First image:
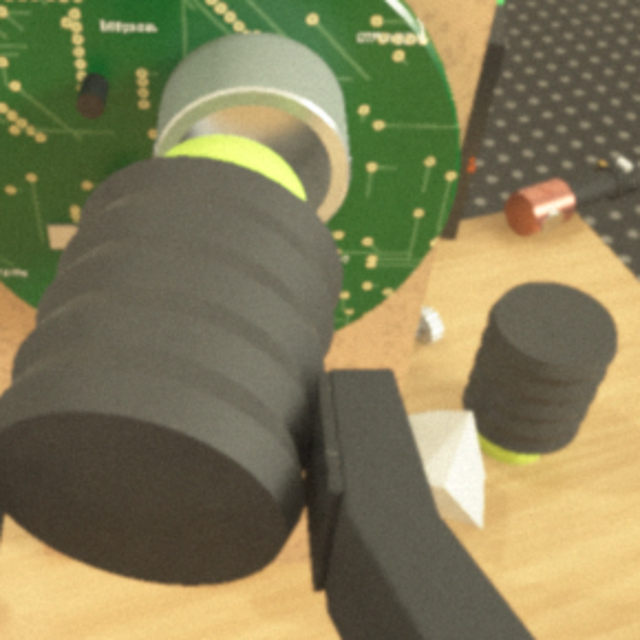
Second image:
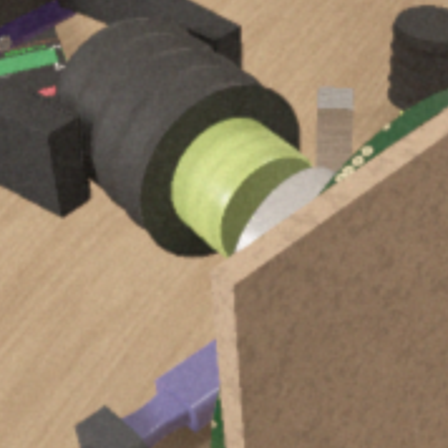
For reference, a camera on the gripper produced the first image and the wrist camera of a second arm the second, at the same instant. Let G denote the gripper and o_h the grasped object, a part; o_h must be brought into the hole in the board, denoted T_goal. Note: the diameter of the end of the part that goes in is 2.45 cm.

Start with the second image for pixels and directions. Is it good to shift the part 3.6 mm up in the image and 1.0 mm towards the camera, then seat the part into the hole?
No. That move goes the wrong way. Tilt the part's rear end 6° down in the image and 8° towards the camera, pivoting on its tip. Move the part 3.6 mm down in the image and 1.0 mm towards the camera. Then push it straight in.
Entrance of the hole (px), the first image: (250, 176)
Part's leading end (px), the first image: (228, 199)
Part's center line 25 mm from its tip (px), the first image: (193, 313)
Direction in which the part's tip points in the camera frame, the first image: [0.20, -0.75, 0.63]
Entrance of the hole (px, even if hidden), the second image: (289, 245)
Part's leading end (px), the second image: (270, 211)
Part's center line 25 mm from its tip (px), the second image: (198, 153)
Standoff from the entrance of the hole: 7.9 mm
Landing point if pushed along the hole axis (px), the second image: (301, 230)
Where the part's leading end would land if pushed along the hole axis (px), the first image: (230, 168)
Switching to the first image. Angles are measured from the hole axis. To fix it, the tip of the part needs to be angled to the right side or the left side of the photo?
It needs to be angled to the left side.
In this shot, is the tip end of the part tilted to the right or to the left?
It's tilted to the right.
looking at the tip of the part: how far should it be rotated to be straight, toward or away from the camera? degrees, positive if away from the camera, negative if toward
+2°
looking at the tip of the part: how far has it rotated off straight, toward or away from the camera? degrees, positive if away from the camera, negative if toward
-2°
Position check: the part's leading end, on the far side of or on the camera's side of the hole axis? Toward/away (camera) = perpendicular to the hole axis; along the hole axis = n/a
Camera's side
